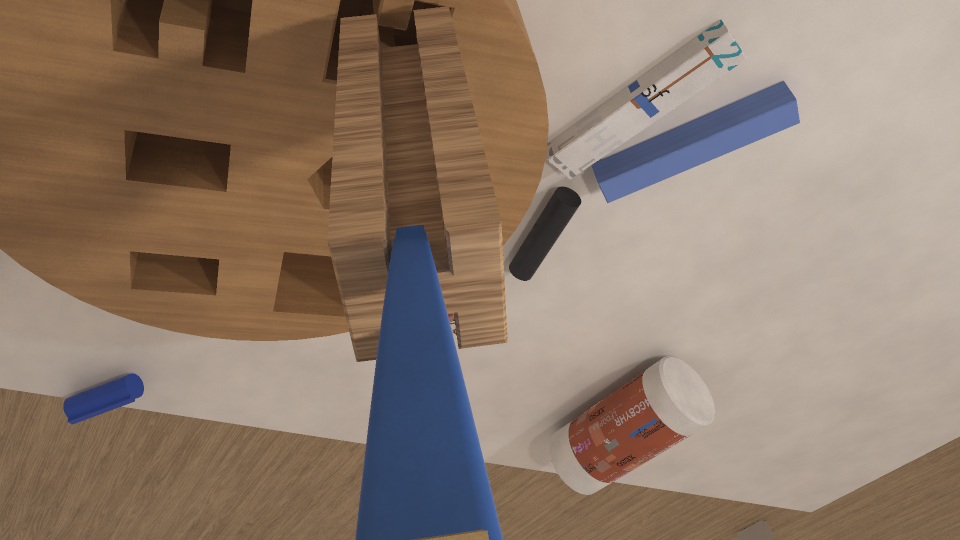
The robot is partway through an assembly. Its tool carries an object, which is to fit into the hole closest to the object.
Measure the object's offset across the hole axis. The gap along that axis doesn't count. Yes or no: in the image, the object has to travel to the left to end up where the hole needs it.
Yes
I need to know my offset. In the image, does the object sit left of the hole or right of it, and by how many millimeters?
Right of it, 4.7 mm
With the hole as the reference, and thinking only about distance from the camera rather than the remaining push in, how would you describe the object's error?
Further from the camera than the target
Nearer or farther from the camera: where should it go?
nearer
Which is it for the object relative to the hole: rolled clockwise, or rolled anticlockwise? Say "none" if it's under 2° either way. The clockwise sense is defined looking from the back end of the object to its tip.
anticlockwise
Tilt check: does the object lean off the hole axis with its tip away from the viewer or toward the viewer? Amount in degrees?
10° away
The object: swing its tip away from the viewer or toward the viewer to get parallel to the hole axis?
toward
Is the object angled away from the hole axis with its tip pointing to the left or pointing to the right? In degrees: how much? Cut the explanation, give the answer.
1° right
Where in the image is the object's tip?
(401, 62)
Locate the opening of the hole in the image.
(386, 46)
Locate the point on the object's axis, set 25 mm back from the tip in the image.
(404, 93)
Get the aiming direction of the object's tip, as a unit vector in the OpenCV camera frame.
[-0.11, -0.63, 0.77]
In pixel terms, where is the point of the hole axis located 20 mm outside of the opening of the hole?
(390, 78)
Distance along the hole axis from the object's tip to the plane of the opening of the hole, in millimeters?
8.8 mm
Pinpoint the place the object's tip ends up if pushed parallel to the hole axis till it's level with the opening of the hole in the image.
(399, 48)
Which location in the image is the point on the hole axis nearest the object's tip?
(388, 59)
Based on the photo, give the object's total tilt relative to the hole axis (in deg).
10
